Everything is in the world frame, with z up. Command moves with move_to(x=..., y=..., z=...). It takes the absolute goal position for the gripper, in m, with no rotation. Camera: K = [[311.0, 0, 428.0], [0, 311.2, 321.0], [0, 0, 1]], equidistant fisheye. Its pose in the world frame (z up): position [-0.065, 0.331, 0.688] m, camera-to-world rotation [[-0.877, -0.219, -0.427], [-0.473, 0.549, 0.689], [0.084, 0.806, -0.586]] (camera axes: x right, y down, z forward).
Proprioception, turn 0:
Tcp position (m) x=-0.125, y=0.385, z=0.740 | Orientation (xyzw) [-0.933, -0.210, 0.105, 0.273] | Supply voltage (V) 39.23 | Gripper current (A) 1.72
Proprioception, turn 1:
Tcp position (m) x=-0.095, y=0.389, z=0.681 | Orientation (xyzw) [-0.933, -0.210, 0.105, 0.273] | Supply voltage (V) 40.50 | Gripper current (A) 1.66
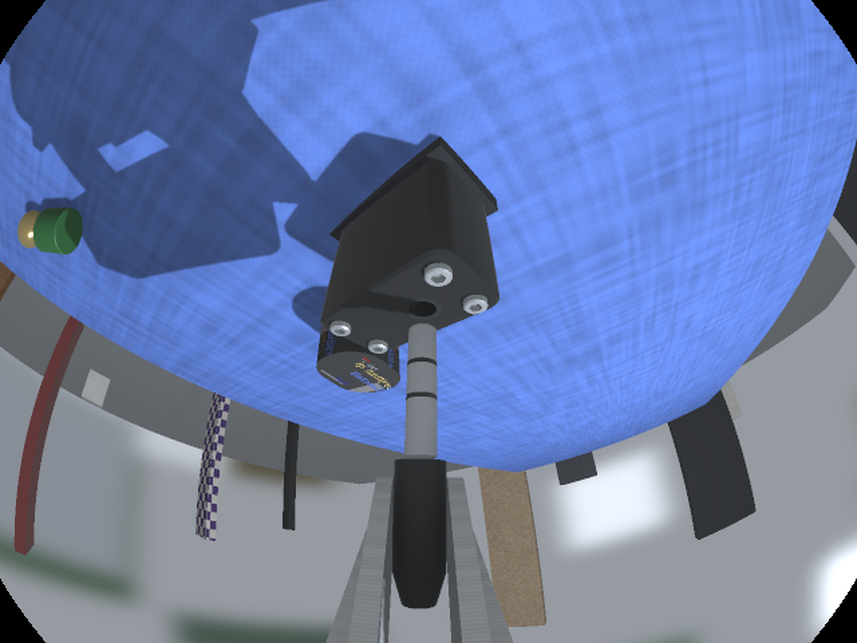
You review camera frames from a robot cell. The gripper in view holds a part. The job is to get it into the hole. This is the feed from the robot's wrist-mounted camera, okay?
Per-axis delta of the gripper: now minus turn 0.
x=0.030, y=0.004, z=-0.059
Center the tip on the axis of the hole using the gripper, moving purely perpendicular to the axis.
move_to(x=-0.095, y=0.389, z=0.681)
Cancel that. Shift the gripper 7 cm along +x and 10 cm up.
move_to(x=-0.025, y=0.389, z=0.781)
